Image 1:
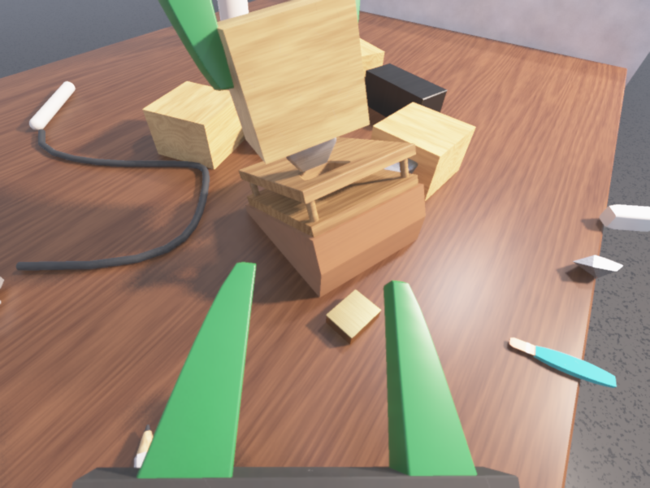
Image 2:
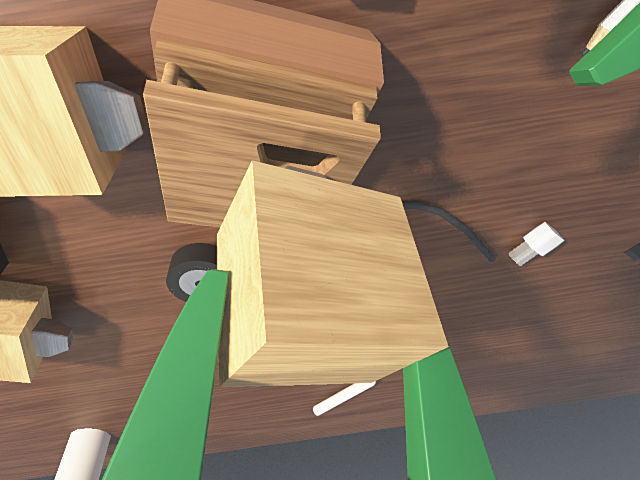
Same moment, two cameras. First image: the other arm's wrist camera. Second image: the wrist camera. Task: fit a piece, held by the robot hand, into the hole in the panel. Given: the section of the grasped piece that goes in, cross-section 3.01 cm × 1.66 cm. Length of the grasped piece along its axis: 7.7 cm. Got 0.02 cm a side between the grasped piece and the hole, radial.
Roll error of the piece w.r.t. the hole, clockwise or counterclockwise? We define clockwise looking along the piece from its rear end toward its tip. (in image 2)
Clockwise
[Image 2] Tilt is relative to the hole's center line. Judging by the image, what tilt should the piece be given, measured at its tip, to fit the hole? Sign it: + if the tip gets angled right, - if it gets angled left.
8°
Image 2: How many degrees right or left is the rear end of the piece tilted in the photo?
8° right.
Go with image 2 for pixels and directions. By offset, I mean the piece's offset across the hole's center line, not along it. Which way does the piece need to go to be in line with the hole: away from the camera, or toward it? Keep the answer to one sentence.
It needs to go toward the camera.
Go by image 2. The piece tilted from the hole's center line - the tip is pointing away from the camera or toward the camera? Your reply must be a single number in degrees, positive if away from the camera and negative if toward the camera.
8
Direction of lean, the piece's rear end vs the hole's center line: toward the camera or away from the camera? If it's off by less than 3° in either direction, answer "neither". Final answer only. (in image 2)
Toward
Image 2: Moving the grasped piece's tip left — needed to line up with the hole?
Yes
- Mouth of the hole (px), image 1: (321,168)
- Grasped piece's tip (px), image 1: (311,164)
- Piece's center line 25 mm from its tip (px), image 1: (302,123)
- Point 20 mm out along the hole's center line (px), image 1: (314,134)
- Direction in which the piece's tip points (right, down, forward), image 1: [0.20, 0.76, 0.62]
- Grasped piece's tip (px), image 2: (300,177)
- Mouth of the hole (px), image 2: (295,164)
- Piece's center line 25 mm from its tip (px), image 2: (308,227)
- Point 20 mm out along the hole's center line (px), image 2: (294,207)
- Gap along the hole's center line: 3.0 mm
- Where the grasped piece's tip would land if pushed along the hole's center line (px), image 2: (301,171)
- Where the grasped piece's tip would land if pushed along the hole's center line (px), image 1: (312,169)
